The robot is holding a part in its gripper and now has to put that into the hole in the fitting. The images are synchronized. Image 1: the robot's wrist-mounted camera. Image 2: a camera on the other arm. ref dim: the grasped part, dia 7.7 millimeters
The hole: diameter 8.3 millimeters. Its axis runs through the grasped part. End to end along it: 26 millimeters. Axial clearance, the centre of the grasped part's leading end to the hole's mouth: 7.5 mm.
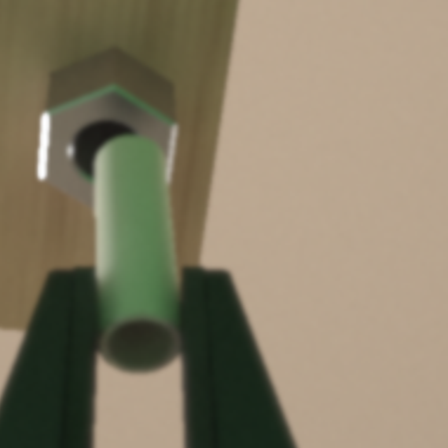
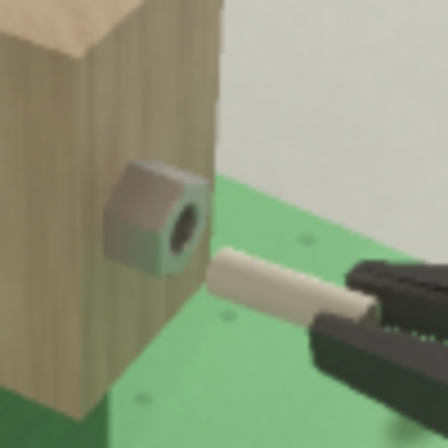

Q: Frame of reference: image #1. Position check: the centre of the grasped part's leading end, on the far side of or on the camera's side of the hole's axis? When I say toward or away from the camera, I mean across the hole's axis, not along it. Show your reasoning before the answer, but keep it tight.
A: Image #1: leading end at (130, 164), hole at (107, 152)
Image #2: leading end at (218, 271), hole at (184, 229)
Let g be the gap along the axis, d the offset away from image #1's camera, and s the offset to the right in image #1
s ≈ 2.7 mm
In image #1 it looks 1.1 mm out along the axis: 0.53 g + 0.85 d - 0.02 s = 1.1
In image #2 it looks 7.1 mm out along the axis: 0.93 g - 0.27 d - 0.26 s = 7.1
Solving: g = 7.4 mm, d = -3.3 mm
Final answer: Camera's side
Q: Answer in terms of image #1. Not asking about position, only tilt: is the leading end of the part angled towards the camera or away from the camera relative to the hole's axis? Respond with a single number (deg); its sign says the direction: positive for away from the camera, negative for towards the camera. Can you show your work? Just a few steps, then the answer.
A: If it were straight, the part would be seen about 32° from end-on
It's seen about 37° from end-on
Its tail end leans 37 - 32 = 5° away from the camera, so its leading end points towards the camera
Final answer: -5
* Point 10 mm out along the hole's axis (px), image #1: (105, 201)
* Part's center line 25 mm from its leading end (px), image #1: (140, 334)
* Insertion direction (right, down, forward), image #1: [0.00, -0.41, 0.91]
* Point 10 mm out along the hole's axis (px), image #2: (241, 251)
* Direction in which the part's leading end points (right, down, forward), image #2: [-0.83, -0.31, 0.46]
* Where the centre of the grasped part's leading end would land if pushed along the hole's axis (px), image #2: (176, 255)
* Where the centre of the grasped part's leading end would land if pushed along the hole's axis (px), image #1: (131, 129)
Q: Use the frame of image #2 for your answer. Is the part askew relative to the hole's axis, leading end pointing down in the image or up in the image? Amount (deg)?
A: Down, 2 deg
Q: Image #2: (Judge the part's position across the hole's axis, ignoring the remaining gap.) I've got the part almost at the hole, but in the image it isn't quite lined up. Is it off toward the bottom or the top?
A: bottom
